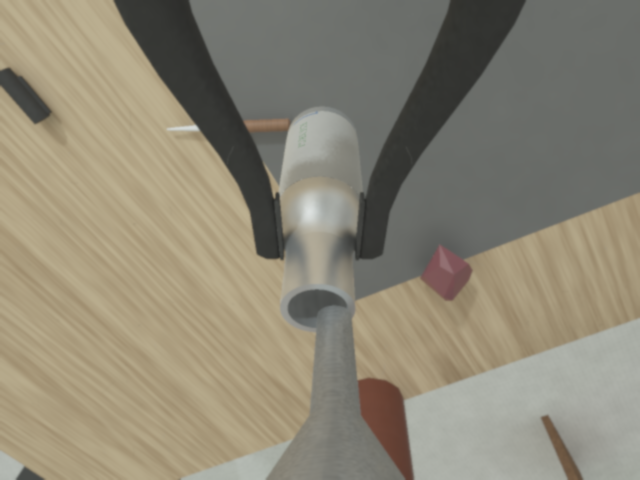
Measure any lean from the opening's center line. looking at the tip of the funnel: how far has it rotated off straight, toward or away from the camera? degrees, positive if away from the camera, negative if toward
-4°
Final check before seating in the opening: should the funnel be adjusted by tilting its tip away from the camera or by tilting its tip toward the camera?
It should be adjusted by tilting its tip 4° away from the camera.
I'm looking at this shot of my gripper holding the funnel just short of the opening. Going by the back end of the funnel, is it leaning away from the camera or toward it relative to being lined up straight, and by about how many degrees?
Away from the camera, 4°
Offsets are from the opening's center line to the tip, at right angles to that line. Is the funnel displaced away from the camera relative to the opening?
Yes
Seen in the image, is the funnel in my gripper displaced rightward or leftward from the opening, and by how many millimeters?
Rightward, 4 mm
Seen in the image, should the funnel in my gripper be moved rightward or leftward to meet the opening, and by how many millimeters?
Leftward, 4 mm
